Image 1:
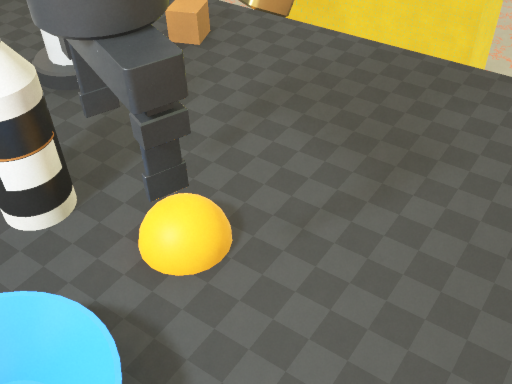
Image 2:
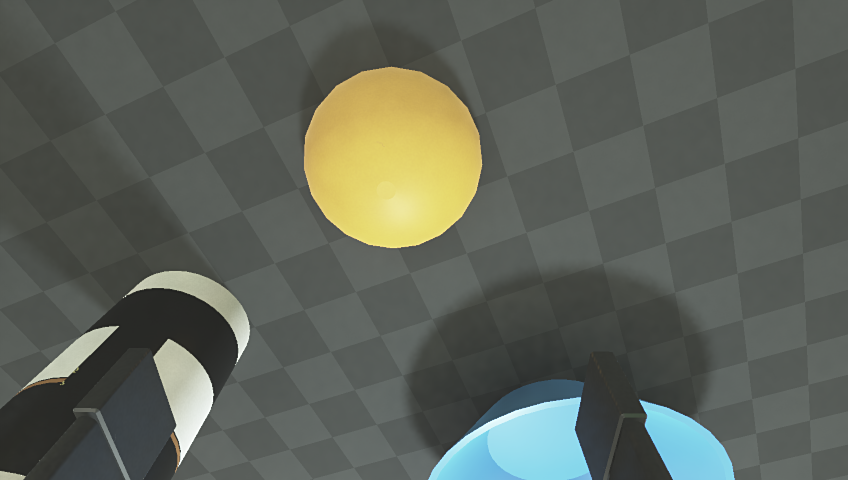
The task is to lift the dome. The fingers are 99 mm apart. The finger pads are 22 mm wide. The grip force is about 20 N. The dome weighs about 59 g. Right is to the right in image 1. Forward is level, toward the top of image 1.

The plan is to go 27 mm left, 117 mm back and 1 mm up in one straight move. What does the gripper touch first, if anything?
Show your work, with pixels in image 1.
Path of the gripper's tip: (132, 147) to (34, 293)
Height above the table: 101 mm to 102 mm
Nothing is in the way.
Answer: Nothing
